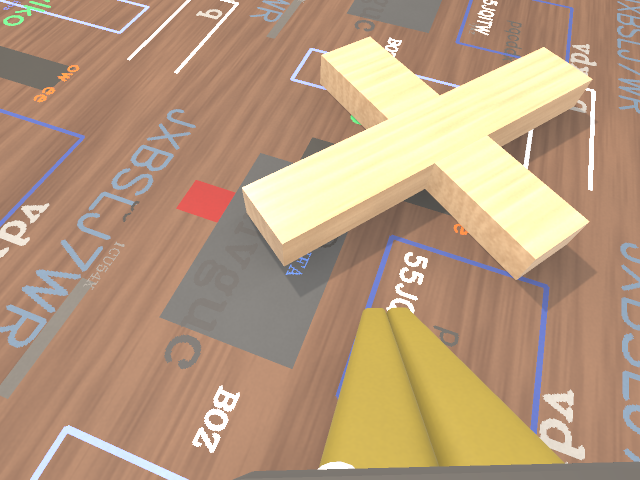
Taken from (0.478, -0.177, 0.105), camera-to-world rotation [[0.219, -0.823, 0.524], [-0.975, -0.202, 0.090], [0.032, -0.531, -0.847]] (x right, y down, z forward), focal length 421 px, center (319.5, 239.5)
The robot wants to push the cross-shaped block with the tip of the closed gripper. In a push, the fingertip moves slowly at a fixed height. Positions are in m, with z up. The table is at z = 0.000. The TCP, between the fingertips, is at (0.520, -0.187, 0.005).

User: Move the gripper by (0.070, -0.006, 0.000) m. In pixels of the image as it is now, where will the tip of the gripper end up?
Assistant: (432, 137)

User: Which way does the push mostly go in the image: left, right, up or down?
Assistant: up

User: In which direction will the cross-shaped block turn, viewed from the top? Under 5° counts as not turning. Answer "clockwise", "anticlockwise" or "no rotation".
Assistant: no rotation
